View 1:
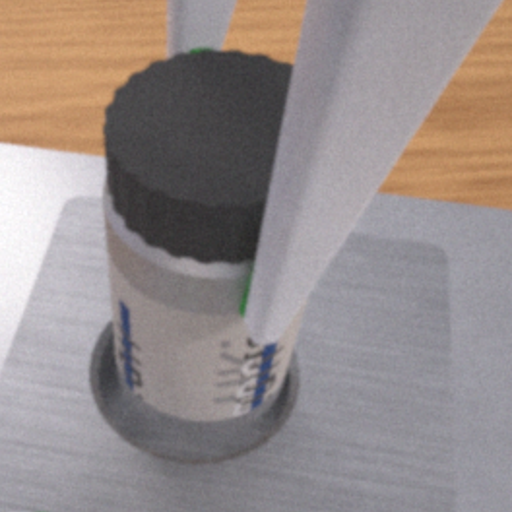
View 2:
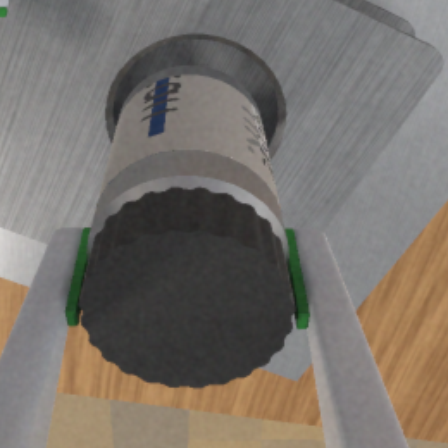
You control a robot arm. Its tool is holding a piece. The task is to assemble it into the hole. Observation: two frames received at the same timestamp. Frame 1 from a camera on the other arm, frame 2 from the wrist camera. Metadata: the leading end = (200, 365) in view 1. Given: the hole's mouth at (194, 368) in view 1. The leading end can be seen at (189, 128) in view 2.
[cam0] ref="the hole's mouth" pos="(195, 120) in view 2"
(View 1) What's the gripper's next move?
It's lined up and straight, so slide it straight in.
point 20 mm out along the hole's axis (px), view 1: (198, 317)
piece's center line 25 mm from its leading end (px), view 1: (206, 298)
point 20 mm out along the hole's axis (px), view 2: (195, 157)
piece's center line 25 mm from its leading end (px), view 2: (188, 178)
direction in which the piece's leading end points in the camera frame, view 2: [0.04, -0.46, 0.89]
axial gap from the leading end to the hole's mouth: 3 mm
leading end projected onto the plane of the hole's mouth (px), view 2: (189, 122)
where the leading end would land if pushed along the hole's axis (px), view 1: (199, 373)
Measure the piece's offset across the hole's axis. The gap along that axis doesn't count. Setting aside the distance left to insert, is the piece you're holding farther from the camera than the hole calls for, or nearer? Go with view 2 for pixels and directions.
Farther
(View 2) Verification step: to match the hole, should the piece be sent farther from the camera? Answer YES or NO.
NO
